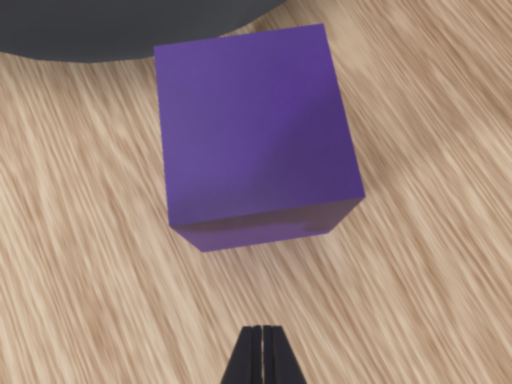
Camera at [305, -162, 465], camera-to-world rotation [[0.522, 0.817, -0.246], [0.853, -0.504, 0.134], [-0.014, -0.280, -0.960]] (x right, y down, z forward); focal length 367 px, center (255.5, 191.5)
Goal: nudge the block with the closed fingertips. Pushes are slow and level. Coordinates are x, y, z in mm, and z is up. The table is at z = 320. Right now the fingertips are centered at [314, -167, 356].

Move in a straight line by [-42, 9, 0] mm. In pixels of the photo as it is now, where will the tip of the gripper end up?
[215, 199]

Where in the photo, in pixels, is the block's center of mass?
[254, 154]

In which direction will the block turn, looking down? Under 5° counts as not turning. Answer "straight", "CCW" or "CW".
CW

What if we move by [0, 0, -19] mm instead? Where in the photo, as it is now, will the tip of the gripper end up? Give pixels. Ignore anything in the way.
[262, 331]

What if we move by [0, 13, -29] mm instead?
[292, 309]

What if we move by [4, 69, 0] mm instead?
[465, 222]

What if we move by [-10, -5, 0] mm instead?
[228, 314]
